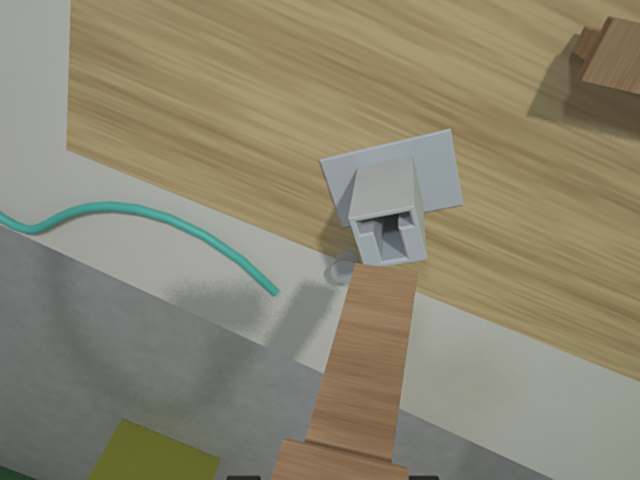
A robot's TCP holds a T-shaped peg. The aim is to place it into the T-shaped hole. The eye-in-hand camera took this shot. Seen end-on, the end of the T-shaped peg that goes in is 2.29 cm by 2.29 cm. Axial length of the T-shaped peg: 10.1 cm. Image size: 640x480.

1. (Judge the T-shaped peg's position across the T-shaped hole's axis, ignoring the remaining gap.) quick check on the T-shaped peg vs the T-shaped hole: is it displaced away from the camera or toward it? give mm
toward the camera, 2 mm
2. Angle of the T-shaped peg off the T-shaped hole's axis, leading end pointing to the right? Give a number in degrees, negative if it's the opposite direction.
6
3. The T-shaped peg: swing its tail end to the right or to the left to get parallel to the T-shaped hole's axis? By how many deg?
right, 6°
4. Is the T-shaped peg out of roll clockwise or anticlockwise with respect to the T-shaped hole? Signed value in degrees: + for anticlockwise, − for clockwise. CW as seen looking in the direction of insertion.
-16
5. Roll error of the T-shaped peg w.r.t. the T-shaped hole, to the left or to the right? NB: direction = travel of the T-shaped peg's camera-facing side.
right
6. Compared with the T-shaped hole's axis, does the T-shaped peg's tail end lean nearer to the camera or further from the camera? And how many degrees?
further, 8°
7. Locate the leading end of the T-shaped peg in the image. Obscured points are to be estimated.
(385, 287)
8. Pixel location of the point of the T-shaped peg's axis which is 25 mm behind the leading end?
(374, 340)
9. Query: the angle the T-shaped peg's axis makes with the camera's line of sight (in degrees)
49°
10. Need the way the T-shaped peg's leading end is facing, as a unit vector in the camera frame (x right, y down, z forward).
[0.25, -0.66, 0.70]
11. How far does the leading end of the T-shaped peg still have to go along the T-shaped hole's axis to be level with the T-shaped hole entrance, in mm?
35 mm
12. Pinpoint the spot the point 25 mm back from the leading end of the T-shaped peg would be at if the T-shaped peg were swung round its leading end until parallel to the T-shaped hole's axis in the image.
(382, 335)
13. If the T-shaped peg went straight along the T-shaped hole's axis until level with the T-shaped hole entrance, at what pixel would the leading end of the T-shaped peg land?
(387, 236)
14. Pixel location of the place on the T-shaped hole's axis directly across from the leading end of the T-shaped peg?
(385, 290)
